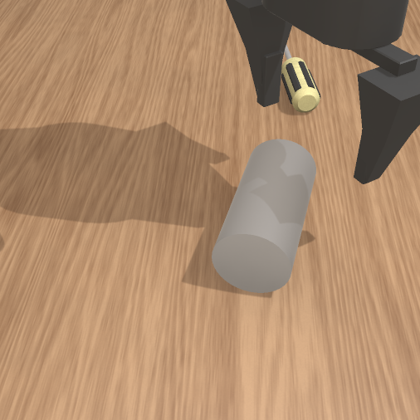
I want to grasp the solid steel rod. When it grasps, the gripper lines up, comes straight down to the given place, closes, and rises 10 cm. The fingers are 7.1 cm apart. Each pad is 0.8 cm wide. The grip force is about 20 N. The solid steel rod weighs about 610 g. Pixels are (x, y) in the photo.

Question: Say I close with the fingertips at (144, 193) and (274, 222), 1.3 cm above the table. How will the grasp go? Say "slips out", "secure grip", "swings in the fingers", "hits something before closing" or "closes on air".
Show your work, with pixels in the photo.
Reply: Way in: a finger hits the solid steel rod at (276, 192).
Answer: hits something before closing
